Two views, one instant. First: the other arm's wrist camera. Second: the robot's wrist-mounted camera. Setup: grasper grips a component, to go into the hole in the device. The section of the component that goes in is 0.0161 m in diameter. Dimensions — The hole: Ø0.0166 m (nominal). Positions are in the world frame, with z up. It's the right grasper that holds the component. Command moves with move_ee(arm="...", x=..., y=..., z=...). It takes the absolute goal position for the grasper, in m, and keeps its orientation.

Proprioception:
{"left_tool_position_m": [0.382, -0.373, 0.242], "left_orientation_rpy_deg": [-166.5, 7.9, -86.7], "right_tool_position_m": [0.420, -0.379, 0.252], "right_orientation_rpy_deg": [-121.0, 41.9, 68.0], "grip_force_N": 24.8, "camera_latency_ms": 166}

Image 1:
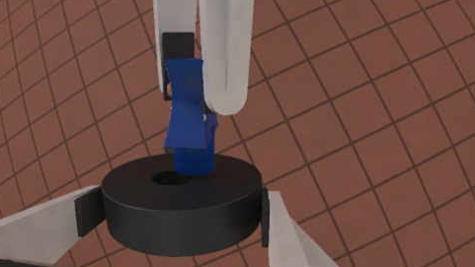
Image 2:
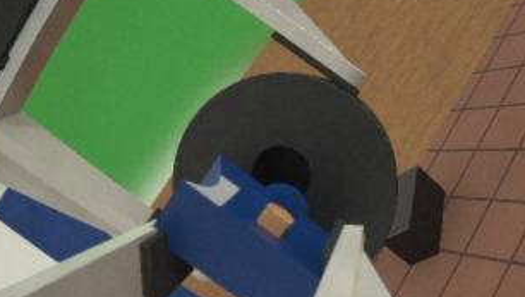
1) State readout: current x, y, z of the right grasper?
[0.420, -0.379, 0.252]
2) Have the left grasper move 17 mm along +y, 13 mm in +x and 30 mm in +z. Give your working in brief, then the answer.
Now at [0.382, -0.373, 0.242]
Move by [0.013, 0.017, 0.030]
x: 0.382 + 0.013 = 0.395
y: -0.373 + 0.017 = -0.356
z: 0.242 + 0.030 = 0.272
Final answer: move_ee(arm="left", x=0.395, y=-0.356, z=0.272)
